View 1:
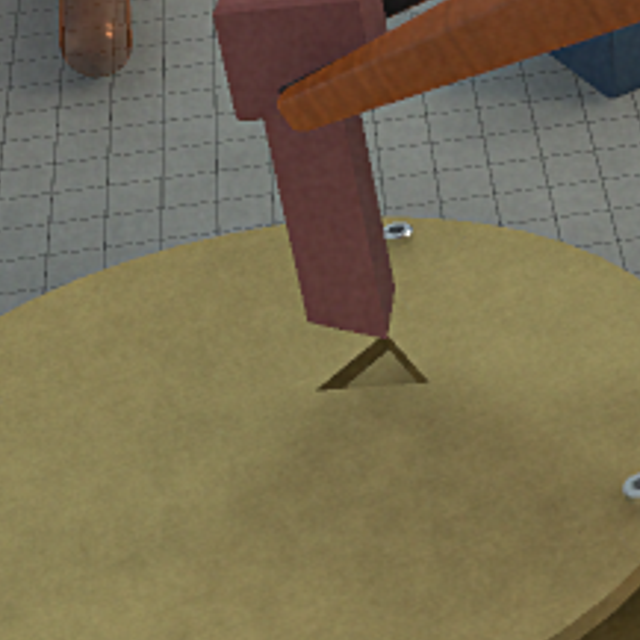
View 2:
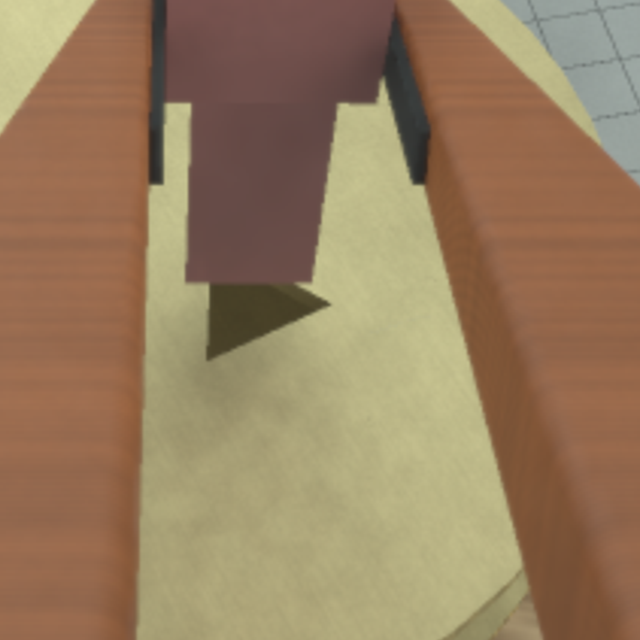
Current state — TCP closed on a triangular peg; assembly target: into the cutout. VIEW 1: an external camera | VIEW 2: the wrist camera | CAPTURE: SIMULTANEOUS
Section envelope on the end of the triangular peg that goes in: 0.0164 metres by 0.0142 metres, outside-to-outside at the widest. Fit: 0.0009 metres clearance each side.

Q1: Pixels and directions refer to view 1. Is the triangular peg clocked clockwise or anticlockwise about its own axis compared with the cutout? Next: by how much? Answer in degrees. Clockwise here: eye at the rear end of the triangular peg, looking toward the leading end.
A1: clockwise, 27.1°
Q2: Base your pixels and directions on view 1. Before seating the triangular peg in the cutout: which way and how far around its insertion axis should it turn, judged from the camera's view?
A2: counterclockwise 27.1°
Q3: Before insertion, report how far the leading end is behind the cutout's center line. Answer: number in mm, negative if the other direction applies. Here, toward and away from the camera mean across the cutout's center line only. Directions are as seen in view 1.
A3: -0.9
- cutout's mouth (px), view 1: [376, 368]
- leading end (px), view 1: [364, 318]
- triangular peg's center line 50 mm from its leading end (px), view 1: [309, 52]
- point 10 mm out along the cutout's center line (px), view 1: [366, 319]
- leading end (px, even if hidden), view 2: [247, 255]
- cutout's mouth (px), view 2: [250, 300]
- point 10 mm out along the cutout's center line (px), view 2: [254, 259]
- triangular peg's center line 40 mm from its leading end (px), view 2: [264, 55]
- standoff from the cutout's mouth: 10.7 mm
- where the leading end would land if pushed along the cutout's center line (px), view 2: [243, 298]
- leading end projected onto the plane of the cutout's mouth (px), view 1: [374, 371]
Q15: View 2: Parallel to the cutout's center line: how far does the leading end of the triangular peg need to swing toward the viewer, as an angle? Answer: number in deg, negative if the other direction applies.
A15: 0.0
